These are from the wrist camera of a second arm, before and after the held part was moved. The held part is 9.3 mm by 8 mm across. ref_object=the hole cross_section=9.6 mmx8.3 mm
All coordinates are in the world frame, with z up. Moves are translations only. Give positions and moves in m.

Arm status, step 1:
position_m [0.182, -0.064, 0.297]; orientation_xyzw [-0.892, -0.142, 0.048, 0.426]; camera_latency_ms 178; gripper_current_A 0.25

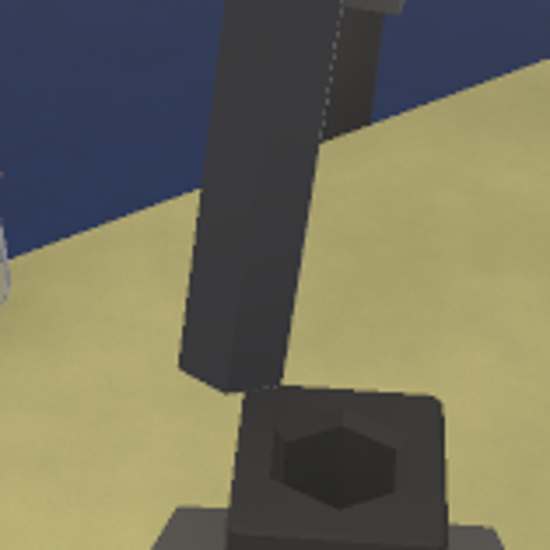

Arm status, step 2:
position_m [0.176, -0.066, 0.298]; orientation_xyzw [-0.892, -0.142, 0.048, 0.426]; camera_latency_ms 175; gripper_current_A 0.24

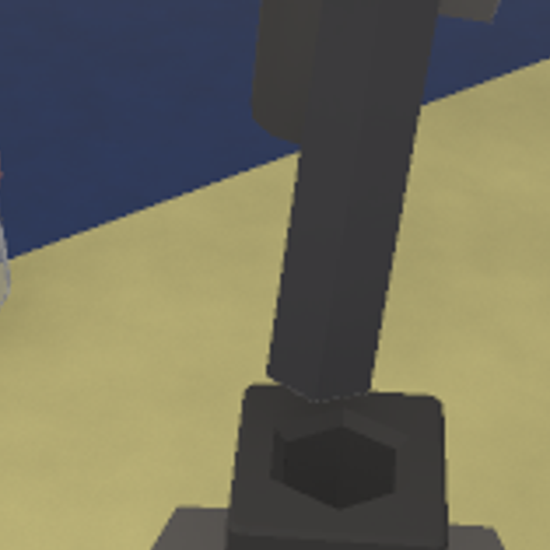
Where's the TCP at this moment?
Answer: [0.176, -0.066, 0.298]
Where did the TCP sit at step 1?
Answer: [0.182, -0.064, 0.297]
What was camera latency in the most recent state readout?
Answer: 175 ms
